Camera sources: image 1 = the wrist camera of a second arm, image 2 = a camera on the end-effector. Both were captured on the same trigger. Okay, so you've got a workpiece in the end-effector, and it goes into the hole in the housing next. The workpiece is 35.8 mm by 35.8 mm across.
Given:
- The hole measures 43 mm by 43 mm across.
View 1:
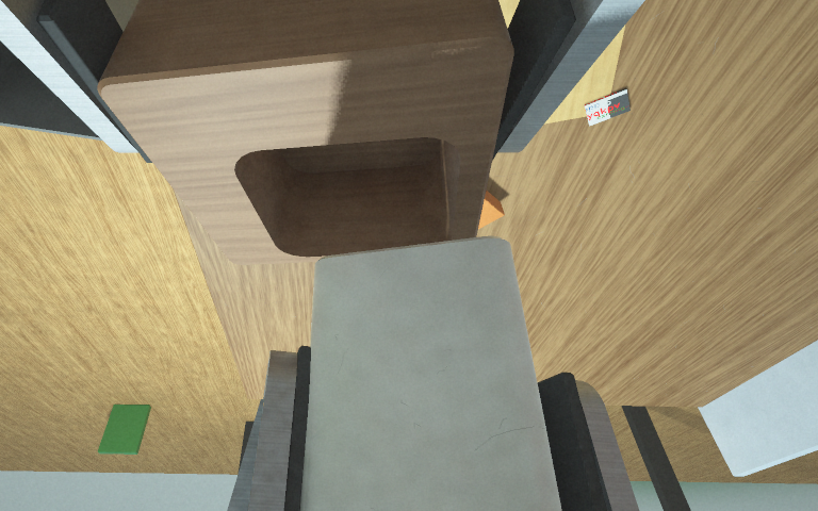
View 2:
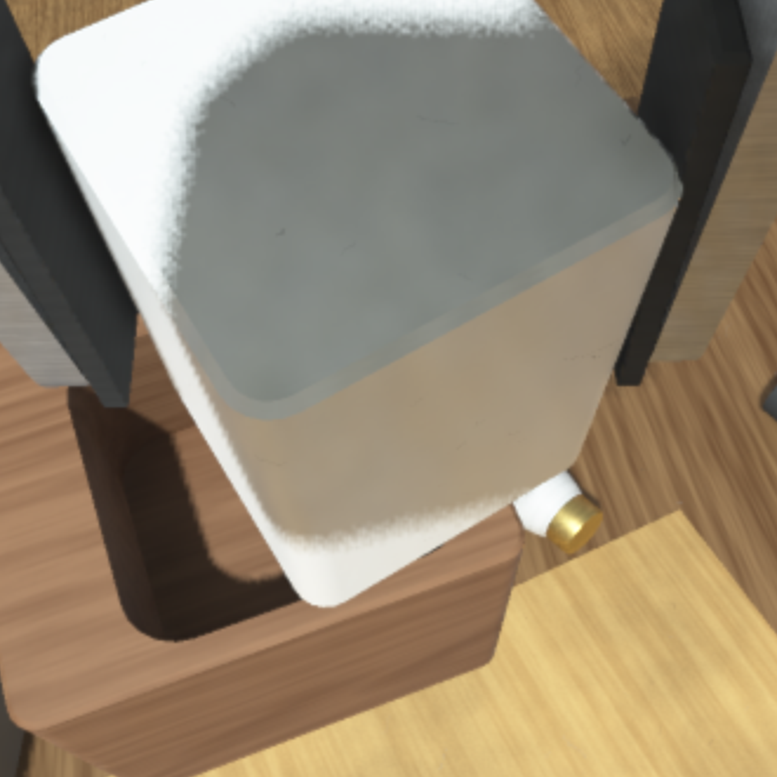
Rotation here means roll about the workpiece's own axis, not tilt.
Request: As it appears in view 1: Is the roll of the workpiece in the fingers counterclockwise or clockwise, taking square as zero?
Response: counterclockwise

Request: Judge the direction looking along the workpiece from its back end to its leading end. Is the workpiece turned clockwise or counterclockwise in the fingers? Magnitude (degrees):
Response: counterclockwise, 29.9°

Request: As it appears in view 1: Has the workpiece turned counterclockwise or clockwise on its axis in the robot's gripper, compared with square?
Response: counterclockwise
